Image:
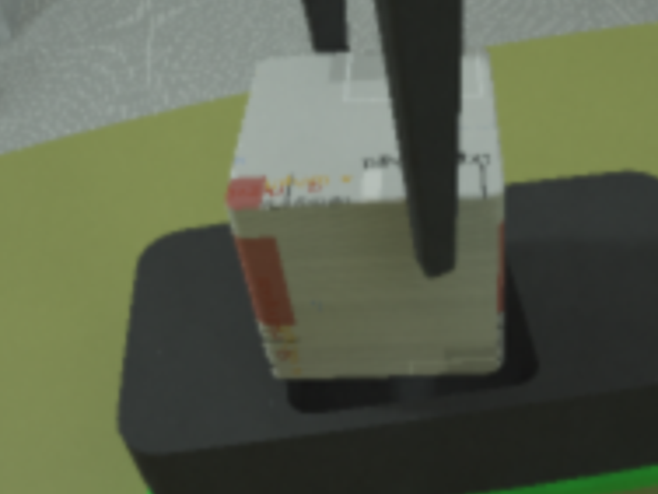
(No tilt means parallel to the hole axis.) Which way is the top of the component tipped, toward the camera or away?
toward
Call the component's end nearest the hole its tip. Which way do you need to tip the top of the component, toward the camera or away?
away
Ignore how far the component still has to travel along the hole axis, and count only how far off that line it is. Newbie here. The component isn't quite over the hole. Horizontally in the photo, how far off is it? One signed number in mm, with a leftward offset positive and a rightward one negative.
+2.5 mm
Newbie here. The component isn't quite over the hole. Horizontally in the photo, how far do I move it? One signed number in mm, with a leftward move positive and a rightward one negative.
-2.5 mm
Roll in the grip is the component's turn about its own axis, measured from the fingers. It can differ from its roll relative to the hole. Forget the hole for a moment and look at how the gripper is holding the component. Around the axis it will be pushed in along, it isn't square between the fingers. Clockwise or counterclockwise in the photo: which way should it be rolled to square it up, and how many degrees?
counterclockwise, 20 degrees
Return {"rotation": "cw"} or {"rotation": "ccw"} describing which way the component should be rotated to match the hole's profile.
{"rotation": "ccw"}
